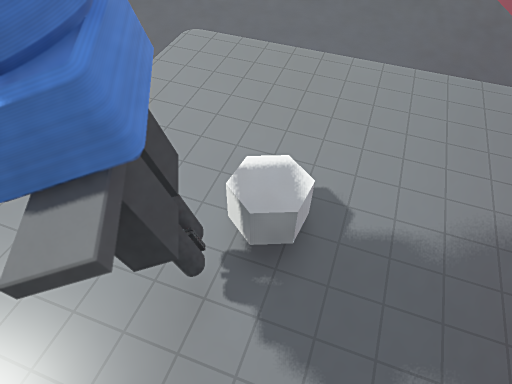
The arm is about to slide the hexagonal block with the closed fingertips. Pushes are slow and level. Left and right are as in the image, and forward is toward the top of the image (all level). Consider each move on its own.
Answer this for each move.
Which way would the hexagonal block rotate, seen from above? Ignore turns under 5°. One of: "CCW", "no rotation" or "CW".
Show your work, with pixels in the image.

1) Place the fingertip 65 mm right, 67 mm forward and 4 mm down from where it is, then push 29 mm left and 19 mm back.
Center of mass: (269, 199)
Path: (326, 152) to (275, 176)
Looking along the push, its line passes 10 mm right of the center of mass.
Pushing on the right turns it counterclockwise.
Answer: CCW

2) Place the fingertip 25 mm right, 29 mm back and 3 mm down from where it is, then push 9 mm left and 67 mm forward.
Center of mass: (269, 199)
Path: (254, 322) to (237, 190)
Looking along the push, its line passes 16 mm left of the center of mass.
Pushing on the left turns it clockwise.
Answer: CW

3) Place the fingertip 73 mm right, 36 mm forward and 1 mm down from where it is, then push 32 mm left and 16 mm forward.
Center of mass: (269, 199)
Path: (350, 191) to (284, 167)
Looking along the push, its line passes 20 mm right of the center of mass.
Pushing on the right turns it counterclockwise.
Answer: CCW

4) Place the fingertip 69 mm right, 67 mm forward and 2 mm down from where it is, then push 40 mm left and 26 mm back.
Center of mass: (269, 199)
Path: (332, 150) to (261, 184)
Looking along the push, its line passes 8 mm right of the center of mass.
Pushing on the right turns it counterclockwise.
Answer: CCW

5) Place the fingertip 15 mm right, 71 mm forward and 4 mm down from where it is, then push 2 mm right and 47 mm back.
Center of mass: (269, 199)
Path: (237, 147) to (239, 212)
Looking along the push, its line passes 15 mm right of the center of mass.
Pushing on the right turns it counterclockwise.
Answer: CCW
